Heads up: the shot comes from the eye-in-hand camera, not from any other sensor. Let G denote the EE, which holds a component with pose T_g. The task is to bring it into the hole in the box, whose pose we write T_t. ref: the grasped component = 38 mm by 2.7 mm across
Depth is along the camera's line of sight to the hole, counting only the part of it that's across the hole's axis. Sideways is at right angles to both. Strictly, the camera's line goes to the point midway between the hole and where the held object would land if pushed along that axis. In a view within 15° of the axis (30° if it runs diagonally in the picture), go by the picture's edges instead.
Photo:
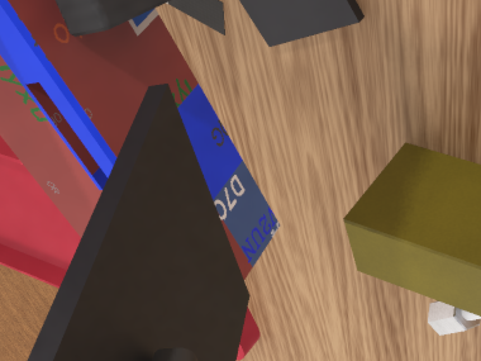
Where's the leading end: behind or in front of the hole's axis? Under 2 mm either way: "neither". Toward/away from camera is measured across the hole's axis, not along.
in front
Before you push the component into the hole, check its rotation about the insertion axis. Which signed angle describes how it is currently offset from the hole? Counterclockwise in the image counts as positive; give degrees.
-10.9°
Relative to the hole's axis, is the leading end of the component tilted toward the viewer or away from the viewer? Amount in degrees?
18.6° away
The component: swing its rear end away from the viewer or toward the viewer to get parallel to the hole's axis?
away
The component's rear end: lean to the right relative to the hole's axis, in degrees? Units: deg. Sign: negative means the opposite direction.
+10.6
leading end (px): [204, 200]
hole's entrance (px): [106, 186]
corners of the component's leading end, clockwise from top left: [149, 85], [168, 82], [250, 294], [234, 296]
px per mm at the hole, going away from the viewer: 3.4
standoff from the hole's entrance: 3 mm
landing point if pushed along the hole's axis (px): [215, 186]
